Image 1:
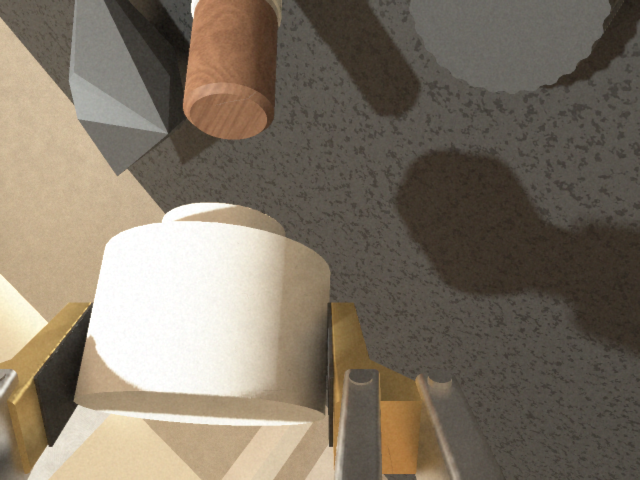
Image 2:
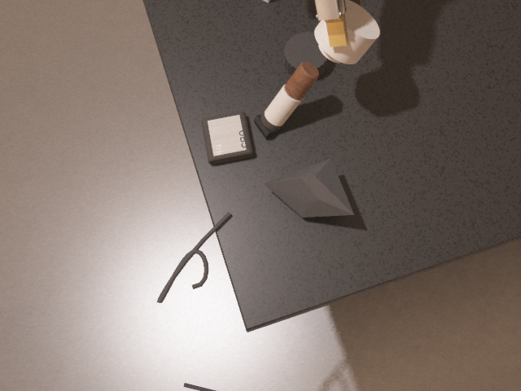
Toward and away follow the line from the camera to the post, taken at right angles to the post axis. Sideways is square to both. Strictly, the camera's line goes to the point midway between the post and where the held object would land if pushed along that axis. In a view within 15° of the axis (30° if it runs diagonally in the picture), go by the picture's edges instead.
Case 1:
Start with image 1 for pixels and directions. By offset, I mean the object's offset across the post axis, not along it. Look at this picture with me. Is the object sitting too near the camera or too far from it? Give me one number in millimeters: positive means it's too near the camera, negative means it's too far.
-6 mm
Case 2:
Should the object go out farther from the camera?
No
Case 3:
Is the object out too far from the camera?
Yes
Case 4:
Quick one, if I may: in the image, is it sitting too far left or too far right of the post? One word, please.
right
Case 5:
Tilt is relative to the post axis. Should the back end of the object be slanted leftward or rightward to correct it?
It should be slanted rightward.
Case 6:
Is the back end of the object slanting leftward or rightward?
It slants leftward.
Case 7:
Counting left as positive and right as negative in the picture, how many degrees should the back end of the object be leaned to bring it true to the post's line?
-2°
